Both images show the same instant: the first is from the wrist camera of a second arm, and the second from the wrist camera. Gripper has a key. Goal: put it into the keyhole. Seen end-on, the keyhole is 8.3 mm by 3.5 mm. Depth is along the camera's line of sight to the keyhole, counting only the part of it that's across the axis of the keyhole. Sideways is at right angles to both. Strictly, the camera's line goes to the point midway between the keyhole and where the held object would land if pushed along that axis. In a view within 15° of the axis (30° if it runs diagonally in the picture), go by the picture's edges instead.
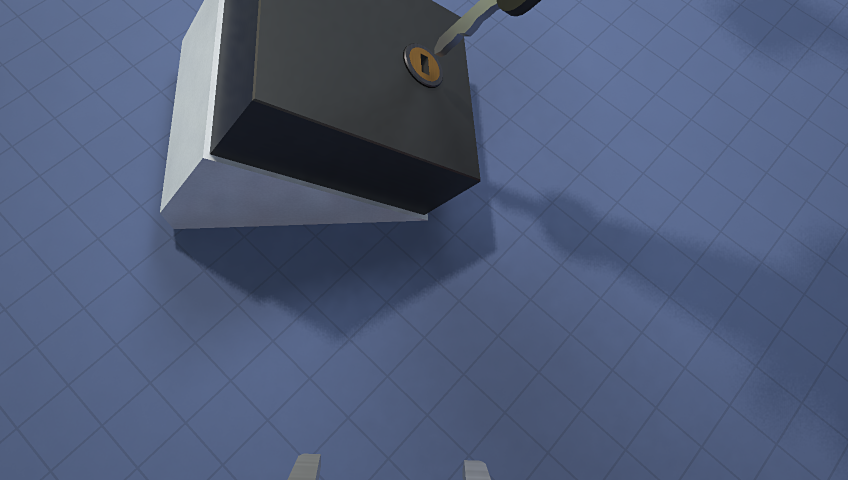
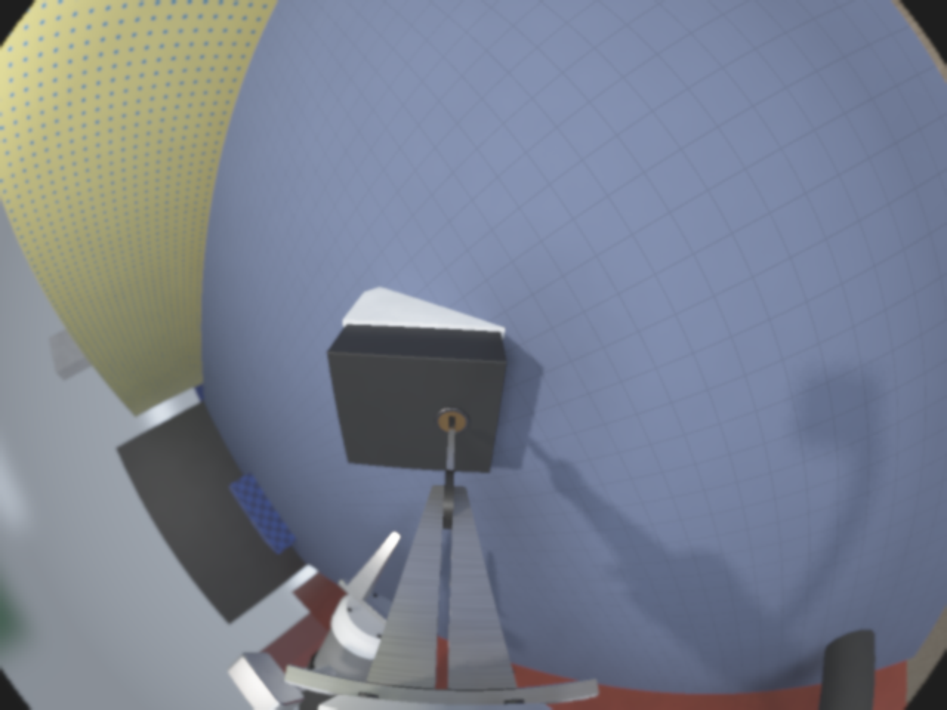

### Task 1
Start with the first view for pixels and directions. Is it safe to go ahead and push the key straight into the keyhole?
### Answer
Yes. It's lined up and straight, so push it straight in.
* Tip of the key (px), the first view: (437, 53)
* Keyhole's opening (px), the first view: (424, 64)
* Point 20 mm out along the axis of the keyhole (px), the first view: (462, 30)
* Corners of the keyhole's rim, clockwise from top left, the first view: (420, 53), (427, 56), (429, 75), (421, 72)
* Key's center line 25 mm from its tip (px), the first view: (488, 7)
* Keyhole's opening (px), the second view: (452, 422)
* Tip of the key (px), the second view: (451, 431)
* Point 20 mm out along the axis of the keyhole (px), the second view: (450, 450)
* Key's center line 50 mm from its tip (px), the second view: (447, 517)
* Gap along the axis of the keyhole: 6.9 mm
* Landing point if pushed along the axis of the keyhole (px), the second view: (452, 422)
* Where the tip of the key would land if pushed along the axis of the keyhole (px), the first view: (425, 64)
